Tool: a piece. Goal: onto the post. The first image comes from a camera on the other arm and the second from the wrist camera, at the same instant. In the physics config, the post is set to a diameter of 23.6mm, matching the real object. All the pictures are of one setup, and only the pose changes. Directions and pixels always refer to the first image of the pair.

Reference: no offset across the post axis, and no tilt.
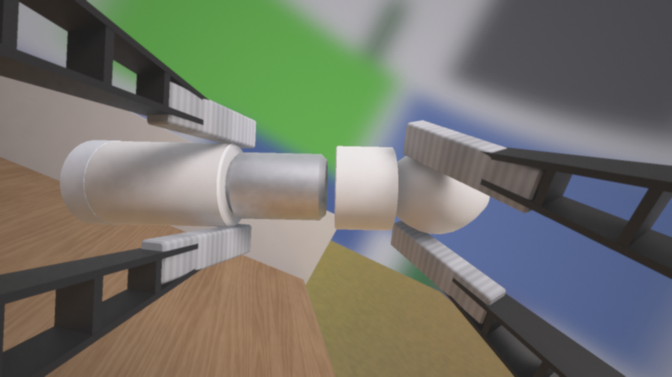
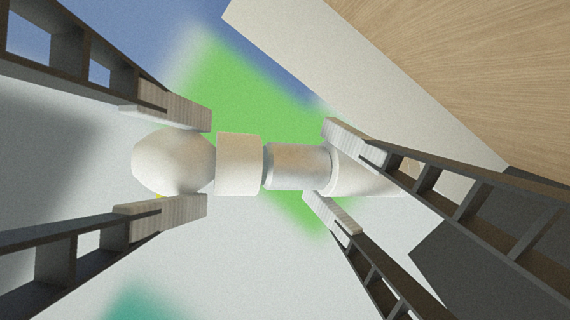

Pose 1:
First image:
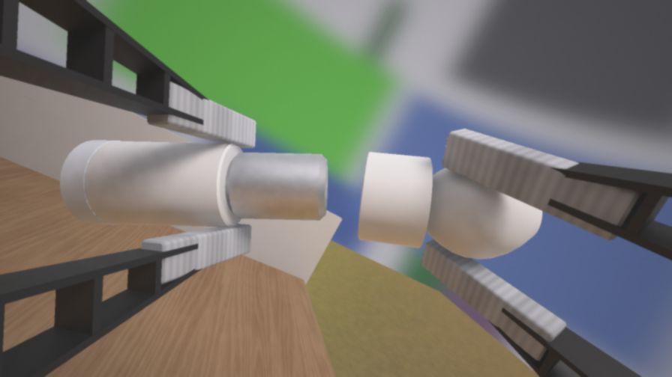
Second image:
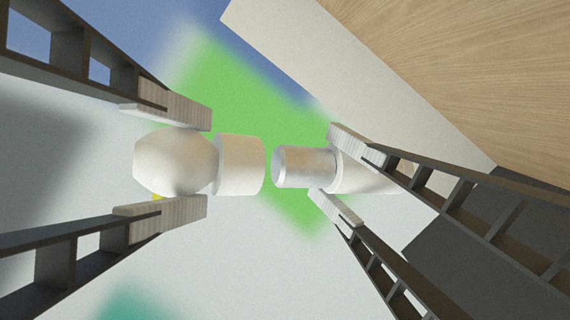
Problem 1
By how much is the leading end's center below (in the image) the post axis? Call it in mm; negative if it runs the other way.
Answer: 3
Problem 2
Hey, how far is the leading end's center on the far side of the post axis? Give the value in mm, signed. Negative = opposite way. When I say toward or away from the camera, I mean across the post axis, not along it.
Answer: -6
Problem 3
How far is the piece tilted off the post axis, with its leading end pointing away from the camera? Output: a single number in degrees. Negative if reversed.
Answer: 8.3
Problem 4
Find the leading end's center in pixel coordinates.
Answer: [364, 195]
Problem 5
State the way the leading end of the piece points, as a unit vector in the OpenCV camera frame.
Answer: [-0.98, -0.11, 0.16]

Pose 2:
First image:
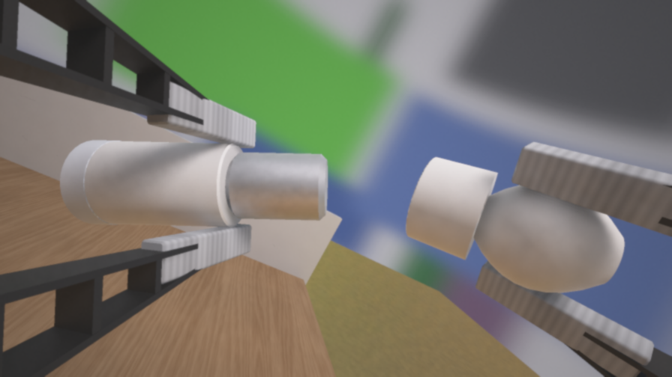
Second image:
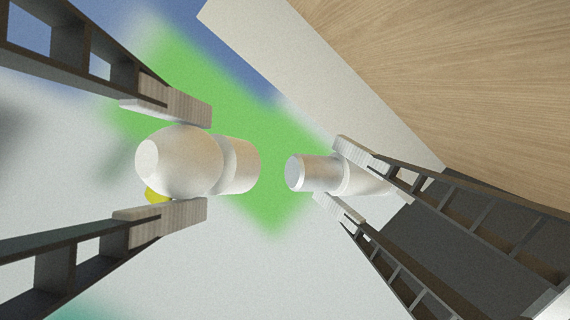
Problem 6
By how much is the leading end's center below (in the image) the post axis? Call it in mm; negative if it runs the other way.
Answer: 3
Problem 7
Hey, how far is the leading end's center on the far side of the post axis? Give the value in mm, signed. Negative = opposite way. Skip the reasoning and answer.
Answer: -1
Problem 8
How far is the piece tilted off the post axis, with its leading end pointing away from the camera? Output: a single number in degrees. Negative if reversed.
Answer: 29.5
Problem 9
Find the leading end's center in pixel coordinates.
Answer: [423, 197]
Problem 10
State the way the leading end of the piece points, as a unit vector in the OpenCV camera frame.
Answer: [-0.82, -0.31, 0.48]
